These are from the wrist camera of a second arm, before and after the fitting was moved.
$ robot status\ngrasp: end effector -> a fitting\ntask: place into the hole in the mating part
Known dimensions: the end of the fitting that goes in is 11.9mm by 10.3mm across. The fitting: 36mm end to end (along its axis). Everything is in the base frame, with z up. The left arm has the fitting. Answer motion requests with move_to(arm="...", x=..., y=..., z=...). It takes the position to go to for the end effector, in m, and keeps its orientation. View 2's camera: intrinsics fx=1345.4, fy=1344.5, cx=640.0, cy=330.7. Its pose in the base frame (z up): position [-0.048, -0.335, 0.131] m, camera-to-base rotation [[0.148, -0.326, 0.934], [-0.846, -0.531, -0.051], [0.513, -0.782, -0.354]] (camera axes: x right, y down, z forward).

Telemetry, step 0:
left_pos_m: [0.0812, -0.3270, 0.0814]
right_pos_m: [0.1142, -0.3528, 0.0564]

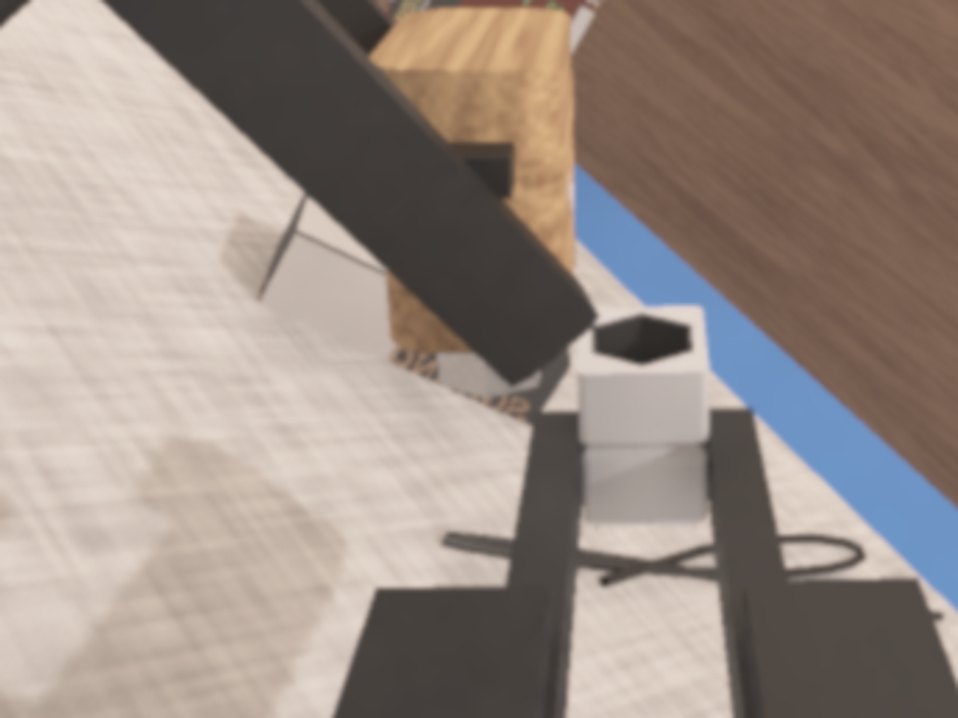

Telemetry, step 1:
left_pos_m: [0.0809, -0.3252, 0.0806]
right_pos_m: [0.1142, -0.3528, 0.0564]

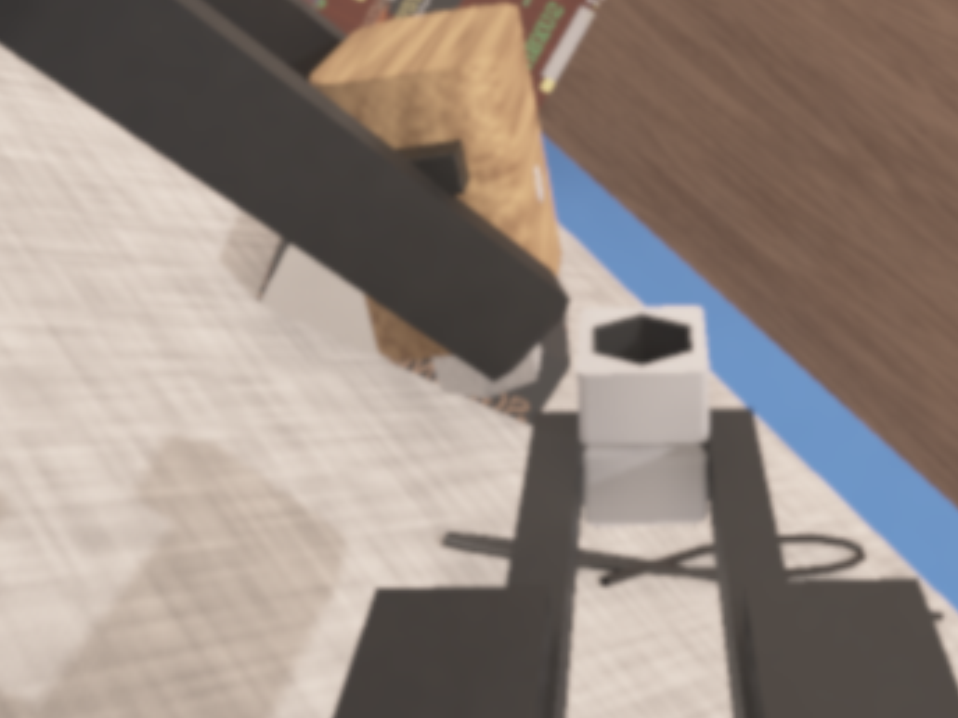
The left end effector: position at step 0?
[0.0812, -0.3270, 0.0814]
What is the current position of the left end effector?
[0.0809, -0.3252, 0.0806]
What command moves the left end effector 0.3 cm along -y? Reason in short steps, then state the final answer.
Now at [0.0809, -0.3252, 0.0806]
Move by [0.0000, -0.0030, 0.0000]
x: 0.0809 + 0.0000 = 0.0809
y: -0.3252 - 0.0030 = -0.3282
z: 0.0806 + 0.0000 = 0.0806
Answer: move_to(arm="left", x=0.0809, y=-0.3282, z=0.0806)
